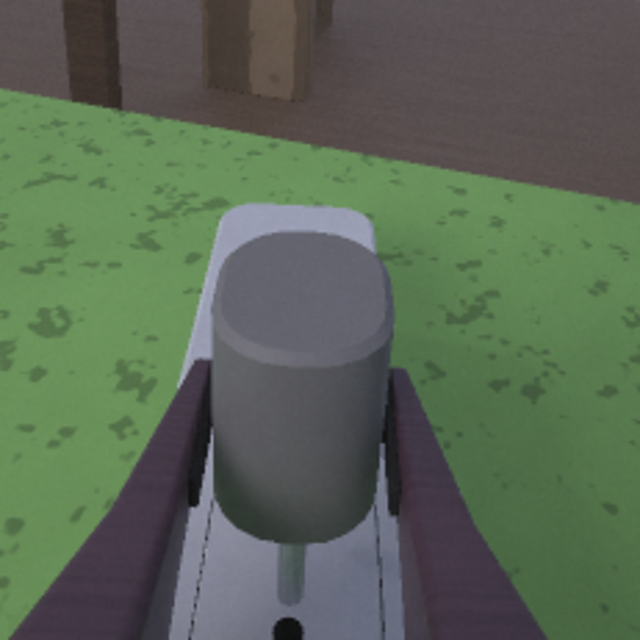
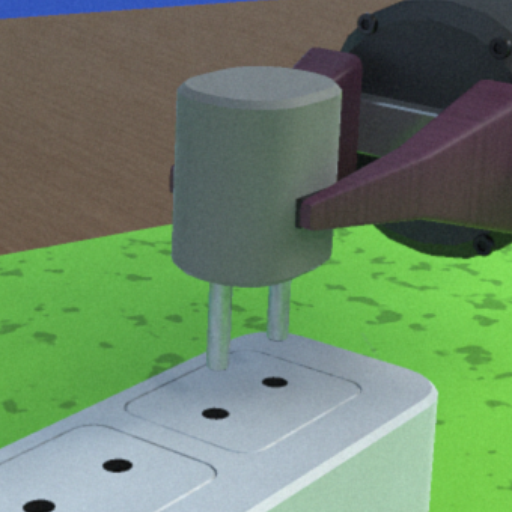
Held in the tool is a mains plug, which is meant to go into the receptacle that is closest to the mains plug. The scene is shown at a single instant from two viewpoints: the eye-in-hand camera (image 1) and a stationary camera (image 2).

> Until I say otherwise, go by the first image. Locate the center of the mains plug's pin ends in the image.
(292, 542)
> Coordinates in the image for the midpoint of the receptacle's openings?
(290, 579)
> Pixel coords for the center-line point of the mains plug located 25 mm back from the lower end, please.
(297, 434)
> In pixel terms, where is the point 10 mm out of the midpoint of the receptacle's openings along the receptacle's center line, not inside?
(292, 540)
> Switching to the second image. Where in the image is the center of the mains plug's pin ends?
(248, 352)
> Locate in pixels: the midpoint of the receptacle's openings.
(246, 397)
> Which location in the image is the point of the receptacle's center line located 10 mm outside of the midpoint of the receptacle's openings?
(248, 349)
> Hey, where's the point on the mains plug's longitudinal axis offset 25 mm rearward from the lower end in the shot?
(253, 230)
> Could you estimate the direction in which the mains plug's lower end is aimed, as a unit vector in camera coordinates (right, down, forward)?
[-0.07, 0.97, 0.23]
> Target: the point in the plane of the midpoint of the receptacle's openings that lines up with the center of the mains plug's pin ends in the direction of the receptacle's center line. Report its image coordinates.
(246, 397)
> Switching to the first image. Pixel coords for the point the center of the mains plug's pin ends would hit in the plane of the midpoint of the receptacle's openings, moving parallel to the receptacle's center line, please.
(290, 579)
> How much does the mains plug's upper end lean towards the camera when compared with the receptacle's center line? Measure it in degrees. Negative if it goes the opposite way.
0
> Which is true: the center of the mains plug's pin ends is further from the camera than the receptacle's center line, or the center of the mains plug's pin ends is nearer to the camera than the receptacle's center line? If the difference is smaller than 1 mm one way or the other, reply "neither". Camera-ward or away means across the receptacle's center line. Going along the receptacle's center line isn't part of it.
neither
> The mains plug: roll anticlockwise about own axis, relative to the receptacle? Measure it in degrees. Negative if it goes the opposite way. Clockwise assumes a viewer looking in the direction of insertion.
0
